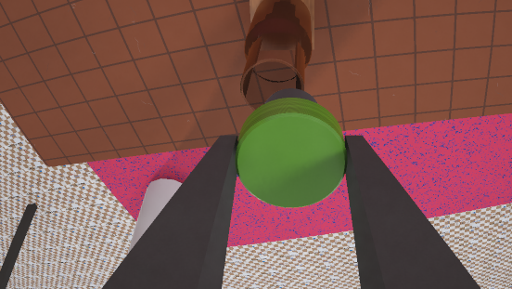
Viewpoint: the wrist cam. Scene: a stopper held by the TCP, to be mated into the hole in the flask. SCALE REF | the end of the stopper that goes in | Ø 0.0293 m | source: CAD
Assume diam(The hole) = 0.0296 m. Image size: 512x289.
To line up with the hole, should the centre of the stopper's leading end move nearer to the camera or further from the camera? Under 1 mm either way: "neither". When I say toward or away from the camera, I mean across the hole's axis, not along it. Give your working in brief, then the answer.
Leading end at (291, 115), hole at (272, 88)
Gap along the axis ≈ 30.7 mm
Pushed straight in, it lands at (292, 85)
Its miss has a component of 5.7 px nearer to the camera
Scale that way ≈ 1.8 px/mm
Offset = 5.7 / 1.8 = 3.2 mm
=> further
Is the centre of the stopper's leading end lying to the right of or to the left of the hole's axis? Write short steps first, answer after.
Leading end at (291, 115), hole at (272, 88)
Gap along the axis ≈ 30.7 mm
Pushed straight in, it lands at (292, 85)
Its miss has a component of 20.4 px to the right
Scale that way ≈ 2.0 px/mm
Offset = 20.4 / 2.0 = 10.2 mm
=> right
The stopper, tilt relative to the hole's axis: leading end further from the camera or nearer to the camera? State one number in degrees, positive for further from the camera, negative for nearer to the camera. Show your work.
If it were straight, the stopper would be seen about 29° from end-on
It's seen about 27° from end-on
Its tail end leans 29 - 27 = 2° nearer to the camera, so its leading end points further from the camera
=> 2
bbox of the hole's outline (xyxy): [242, 61, 301, 114]
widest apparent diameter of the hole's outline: 59 px
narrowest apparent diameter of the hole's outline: 52 px
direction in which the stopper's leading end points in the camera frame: [0.00, -0.53, 0.85]
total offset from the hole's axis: 10.7 mm
